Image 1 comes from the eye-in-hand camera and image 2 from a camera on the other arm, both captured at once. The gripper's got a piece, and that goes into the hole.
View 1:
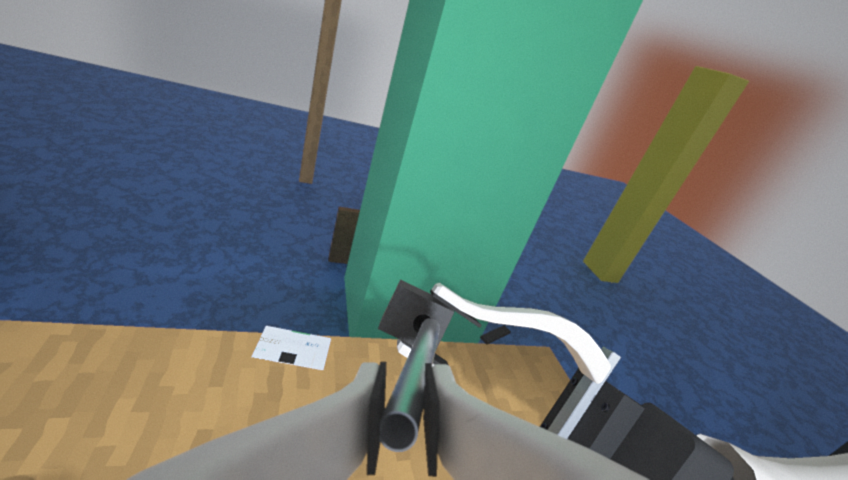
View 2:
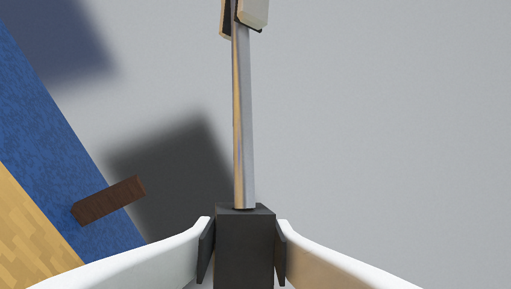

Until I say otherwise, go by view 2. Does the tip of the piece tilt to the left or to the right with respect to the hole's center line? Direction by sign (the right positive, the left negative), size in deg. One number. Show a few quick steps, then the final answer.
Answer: Tip at x=244, y=207
50 mm back along its center line: x=242, y=105
If it were straight, that would be at x=249, y=102
The difference has a component of 6.7 px to the left
At about 2.03 px/mm, that's 6.7 / 2.03 = 3.3 mm
Its rear end leans asin(3.3 / 50) = 4° that way, so its tip points to the right
Final answer: +4

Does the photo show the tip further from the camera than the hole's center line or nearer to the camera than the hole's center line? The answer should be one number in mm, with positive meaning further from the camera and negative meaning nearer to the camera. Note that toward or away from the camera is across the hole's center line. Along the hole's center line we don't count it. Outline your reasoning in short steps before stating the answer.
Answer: View 2: tip at x=244, y=207, hole at x=242, y=208
View 1: tip at x=430, y=327, hole at x=422, y=324
Let g be the gap along the axis, d the offset away from view 2's camera, and s the offset to the right in view 2
s ≈ 1.0 mm
In view 2 it looks 0.5 mm out along the axis: 0.99 g + 0.17 d = 0.5
In view 1 it looks 3.8 mm across the axis (right is positive): -0.74 d + 0.67 s = 3.8
Solving: g = 1.2 mm, d = -4.2 mm
Final answer: -4.2

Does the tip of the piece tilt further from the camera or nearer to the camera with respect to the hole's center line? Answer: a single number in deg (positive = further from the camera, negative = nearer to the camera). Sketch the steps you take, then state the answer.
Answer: Tip at x=244, y=207
50 mm back along its center line: x=242, y=105
If it were straight, that would be at x=249, y=102
The difference has a component of 2.6 px further from the camera
At about 0.53 px/mm, that's 2.6 / 0.53 = 4.9 mm
Its rear end leans asin(4.9 / 50) = 6° that way, so its tip points nearer to the camera
Final answer: -6

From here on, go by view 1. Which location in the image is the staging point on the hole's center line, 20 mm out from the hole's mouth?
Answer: x=424, y=333

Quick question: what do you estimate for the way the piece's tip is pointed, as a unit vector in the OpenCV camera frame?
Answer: [0.09, 0.00, 1.00]

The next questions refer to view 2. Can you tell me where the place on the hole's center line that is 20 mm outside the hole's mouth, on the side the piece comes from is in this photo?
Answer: x=244, y=167

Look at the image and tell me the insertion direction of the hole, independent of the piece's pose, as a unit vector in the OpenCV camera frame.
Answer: [-0.04, 0.99, -0.09]

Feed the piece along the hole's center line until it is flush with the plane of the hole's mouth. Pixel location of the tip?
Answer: x=244, y=210

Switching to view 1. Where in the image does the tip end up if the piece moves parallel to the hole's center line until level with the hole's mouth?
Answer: x=430, y=327

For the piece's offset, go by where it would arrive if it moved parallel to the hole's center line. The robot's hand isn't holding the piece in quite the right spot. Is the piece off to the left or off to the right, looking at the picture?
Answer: It's off to the right.
